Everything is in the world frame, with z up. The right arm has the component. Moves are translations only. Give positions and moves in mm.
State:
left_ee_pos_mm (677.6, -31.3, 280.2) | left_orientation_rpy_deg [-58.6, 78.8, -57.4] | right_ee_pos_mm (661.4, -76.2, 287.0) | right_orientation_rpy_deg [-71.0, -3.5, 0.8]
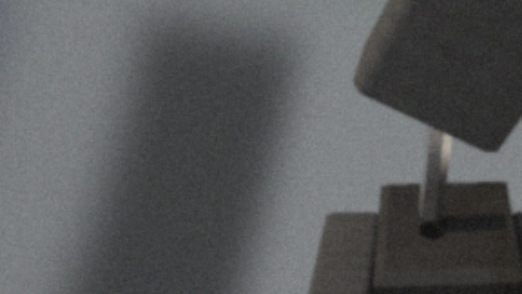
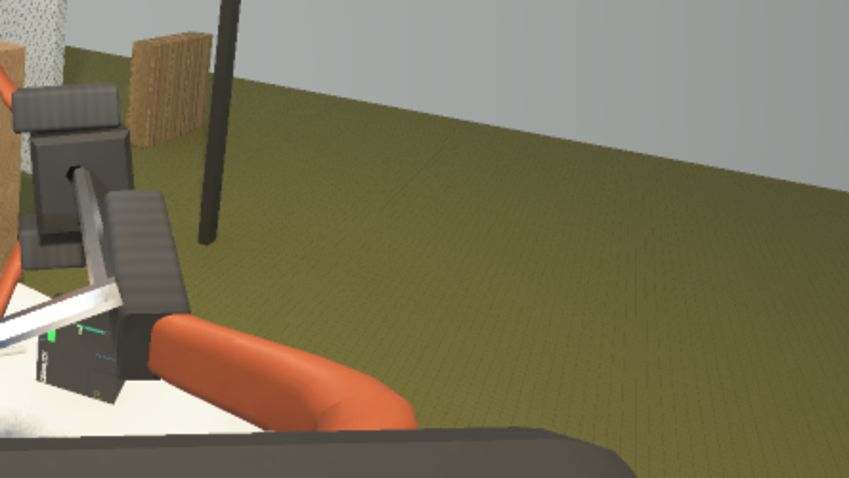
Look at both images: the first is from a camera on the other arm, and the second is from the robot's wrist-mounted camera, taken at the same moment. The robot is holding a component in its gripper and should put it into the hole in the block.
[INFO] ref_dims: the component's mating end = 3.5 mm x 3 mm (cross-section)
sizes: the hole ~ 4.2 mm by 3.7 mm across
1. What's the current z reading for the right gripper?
287.0 mm
